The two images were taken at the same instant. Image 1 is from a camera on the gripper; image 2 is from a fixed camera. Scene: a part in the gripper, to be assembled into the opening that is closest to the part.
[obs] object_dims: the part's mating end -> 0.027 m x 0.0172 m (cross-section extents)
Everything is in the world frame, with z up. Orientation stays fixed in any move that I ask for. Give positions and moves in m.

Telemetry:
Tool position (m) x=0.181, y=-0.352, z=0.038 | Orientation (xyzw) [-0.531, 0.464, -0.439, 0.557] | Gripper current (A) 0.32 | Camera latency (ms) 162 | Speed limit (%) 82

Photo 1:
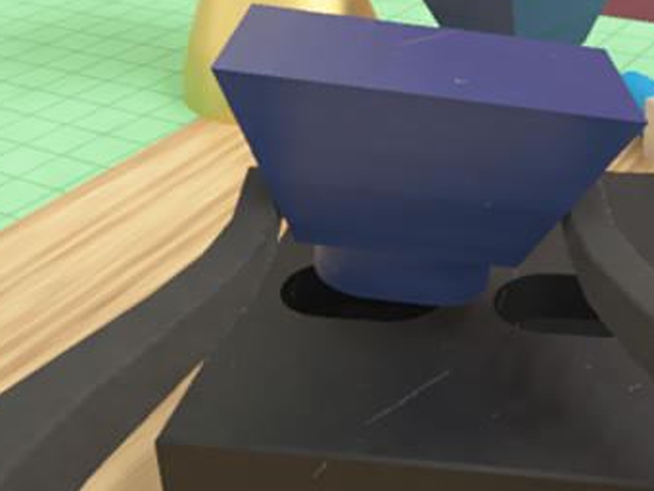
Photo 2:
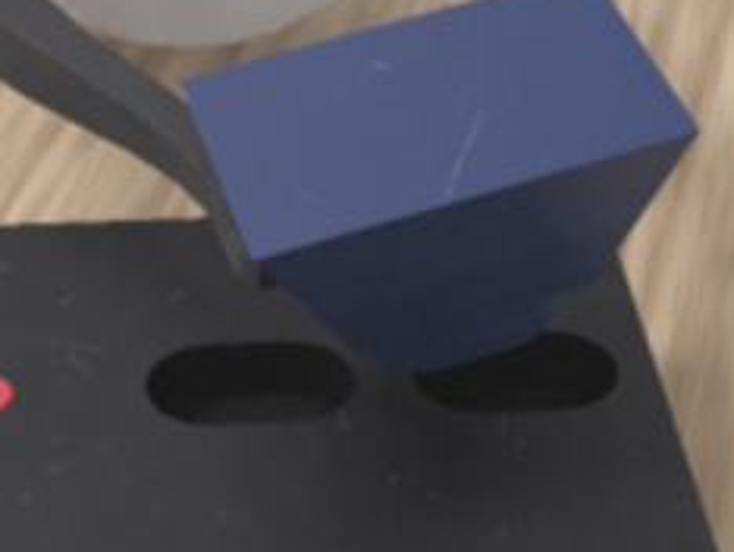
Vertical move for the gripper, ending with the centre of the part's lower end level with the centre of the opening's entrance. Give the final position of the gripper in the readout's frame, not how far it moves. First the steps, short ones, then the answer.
Now at x=0.181, y=-0.352, z=0.038
Move by x=0.000, y=0.000, z=-0.006
x: 0.181 + 0.000 = 0.181
y: -0.352 + 0.000 = -0.352
z: 0.038 - 0.006 = 0.032
Answer: x=0.181, y=-0.352, z=0.032
